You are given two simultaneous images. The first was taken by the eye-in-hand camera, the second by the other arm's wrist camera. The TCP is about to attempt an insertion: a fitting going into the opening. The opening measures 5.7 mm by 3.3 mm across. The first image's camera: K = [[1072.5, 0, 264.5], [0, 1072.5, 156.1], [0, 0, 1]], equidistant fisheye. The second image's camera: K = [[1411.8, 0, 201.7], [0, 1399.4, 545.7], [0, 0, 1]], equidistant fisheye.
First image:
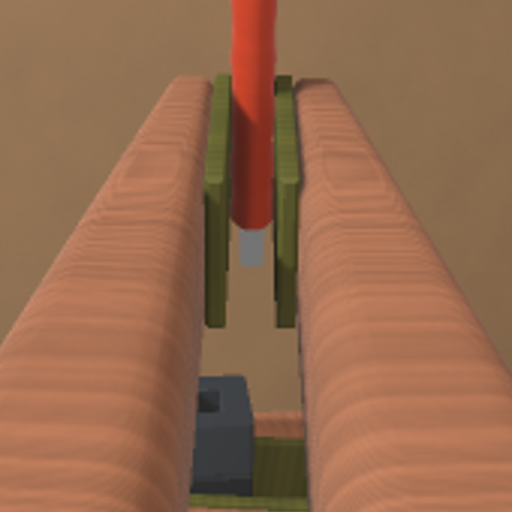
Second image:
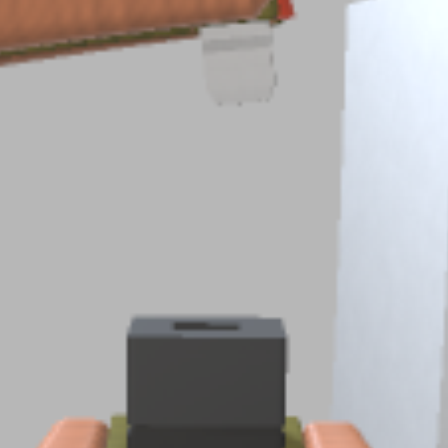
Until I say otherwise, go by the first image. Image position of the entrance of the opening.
[209, 400]
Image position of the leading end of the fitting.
[251, 258]
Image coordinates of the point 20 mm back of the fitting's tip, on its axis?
[252, 114]
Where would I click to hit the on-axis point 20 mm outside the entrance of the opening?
[209, 264]
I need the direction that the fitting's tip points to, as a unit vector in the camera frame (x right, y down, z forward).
[-0.02, 0.91, 0.41]
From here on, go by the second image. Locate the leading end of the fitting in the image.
[243, 102]
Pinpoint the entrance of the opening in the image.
[207, 326]
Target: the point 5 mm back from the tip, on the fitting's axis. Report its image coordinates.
[236, 42]
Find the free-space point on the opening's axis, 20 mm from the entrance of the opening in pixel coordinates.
[209, 96]
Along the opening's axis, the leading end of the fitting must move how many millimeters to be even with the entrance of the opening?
19.5 mm
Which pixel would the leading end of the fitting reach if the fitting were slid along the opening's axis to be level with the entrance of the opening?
[239, 338]
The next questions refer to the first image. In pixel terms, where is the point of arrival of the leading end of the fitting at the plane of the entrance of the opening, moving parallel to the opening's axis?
[248, 389]
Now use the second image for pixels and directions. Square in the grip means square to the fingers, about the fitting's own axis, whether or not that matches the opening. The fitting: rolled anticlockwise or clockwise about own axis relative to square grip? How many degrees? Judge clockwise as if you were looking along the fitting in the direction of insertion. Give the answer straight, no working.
2° anticlockwise
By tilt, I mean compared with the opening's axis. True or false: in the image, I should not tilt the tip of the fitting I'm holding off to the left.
False
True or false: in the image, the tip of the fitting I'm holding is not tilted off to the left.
True
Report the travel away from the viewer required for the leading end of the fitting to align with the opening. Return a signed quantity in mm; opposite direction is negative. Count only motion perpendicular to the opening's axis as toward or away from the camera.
5.6
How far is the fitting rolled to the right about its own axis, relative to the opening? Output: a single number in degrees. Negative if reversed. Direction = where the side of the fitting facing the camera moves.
-4
